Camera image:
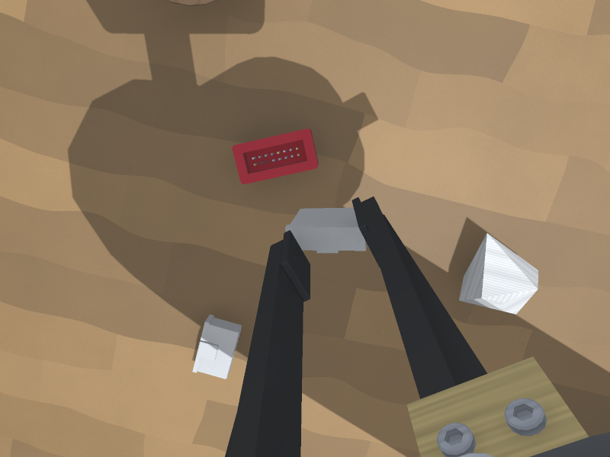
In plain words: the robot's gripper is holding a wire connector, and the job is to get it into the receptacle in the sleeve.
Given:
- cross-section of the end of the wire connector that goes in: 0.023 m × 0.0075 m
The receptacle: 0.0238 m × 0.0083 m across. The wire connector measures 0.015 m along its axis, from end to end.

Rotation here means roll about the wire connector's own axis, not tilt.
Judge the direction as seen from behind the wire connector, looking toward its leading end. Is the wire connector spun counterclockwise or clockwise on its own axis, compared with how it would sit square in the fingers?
clockwise
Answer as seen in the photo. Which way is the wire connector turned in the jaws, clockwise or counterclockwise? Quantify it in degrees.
21° clockwise
